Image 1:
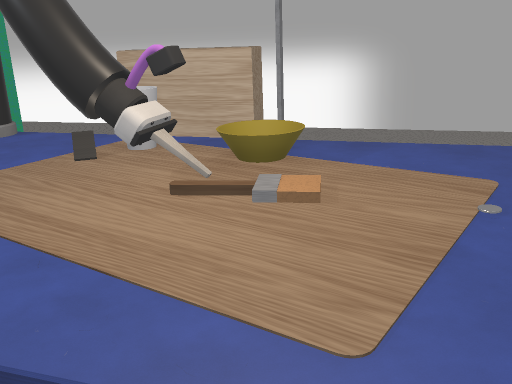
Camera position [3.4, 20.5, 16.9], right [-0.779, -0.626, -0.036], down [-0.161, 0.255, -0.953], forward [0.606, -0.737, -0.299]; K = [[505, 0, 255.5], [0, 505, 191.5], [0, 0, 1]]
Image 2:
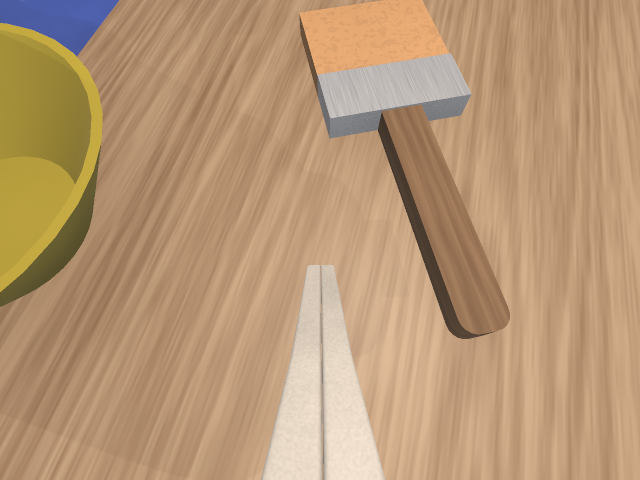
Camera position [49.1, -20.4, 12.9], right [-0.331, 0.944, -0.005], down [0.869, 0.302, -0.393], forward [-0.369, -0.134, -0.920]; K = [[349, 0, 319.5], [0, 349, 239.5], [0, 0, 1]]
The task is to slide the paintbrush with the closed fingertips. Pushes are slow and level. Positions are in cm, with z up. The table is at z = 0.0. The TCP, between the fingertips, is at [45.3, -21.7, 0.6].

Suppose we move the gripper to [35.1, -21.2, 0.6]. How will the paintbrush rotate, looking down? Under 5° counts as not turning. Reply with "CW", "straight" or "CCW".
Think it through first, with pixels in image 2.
The push goes from [320, 270] to [401, 80].
In image 2, it goes mostly up.
The center of mass is at [394, 104].
The push's line passes through the center of mass.
Pushing up, through the center of mass, slides it with almost no turn.
Answer: straight
